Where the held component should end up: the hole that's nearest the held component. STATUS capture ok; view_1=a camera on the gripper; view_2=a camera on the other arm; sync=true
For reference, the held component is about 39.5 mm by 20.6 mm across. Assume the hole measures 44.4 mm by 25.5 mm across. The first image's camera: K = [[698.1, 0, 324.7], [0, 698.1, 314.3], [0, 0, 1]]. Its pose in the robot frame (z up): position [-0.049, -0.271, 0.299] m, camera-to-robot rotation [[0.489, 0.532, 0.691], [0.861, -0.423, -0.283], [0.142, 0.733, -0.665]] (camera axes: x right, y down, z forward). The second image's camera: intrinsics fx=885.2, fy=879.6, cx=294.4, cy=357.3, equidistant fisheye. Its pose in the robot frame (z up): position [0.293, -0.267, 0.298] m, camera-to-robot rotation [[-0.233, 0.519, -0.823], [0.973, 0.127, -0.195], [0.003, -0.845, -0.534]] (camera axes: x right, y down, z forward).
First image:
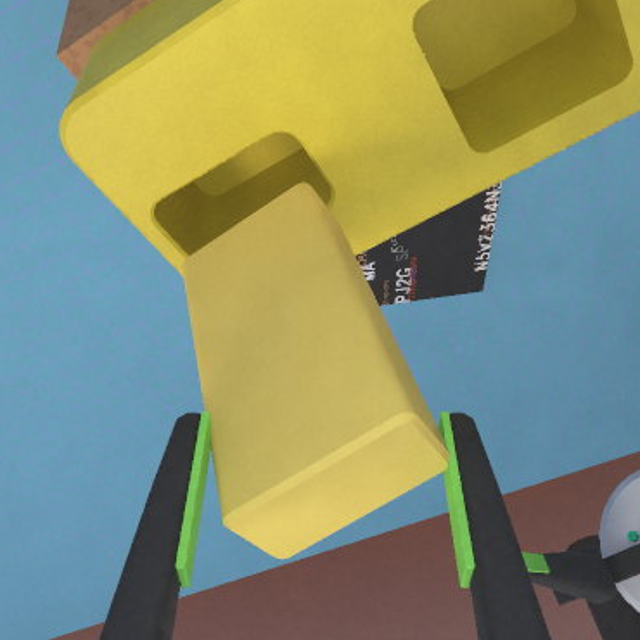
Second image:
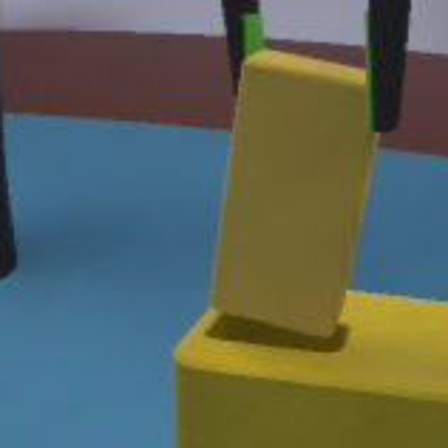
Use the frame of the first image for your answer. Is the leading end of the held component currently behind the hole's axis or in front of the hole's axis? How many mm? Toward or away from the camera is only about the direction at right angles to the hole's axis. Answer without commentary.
Behind, 5.9 mm

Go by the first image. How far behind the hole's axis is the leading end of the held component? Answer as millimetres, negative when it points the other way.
5.9

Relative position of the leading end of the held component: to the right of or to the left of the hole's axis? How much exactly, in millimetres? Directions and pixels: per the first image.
Right, 5.0 mm

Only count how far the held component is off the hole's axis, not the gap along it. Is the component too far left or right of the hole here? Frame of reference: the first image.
right

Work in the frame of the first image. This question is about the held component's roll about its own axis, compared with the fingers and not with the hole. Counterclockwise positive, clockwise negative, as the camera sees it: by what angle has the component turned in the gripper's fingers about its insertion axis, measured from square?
30.6°

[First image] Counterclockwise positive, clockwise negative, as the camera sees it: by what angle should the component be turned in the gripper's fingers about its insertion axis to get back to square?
-30.6°

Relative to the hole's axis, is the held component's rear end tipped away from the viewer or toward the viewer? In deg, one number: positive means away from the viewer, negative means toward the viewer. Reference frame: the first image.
-1.3

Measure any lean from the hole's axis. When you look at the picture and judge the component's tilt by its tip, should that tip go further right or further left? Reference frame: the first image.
The tip should go further right.

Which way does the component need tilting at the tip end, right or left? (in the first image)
Right
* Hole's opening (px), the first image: (242, 206)
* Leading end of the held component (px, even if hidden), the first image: (262, 245)
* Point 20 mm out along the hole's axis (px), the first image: (242, 250)
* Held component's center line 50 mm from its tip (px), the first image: (304, 380)
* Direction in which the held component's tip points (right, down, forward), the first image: [-0.24, -0.63, 0.73]
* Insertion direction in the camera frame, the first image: [-0.08, -0.66, 0.75]
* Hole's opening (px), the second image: (278, 329)
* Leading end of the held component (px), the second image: (275, 311)
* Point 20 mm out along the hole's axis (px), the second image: (280, 271)
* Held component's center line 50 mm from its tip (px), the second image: (301, 162)
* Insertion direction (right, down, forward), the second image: [-0.03, 0.90, 0.43]
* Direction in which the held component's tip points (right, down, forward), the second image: [-0.16, 0.84, 0.51]
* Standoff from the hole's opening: 9.6 mm
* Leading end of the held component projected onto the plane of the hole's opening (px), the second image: (275, 338)
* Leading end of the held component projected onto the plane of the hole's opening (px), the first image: (261, 225)

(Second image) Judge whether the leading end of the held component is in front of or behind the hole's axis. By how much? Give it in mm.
In front, 7.7 mm

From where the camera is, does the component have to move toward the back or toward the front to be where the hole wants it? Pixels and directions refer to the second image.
back

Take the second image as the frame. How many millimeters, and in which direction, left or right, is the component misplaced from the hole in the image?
1.1 mm, left

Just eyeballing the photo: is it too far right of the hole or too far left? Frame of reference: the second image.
It's too far left.
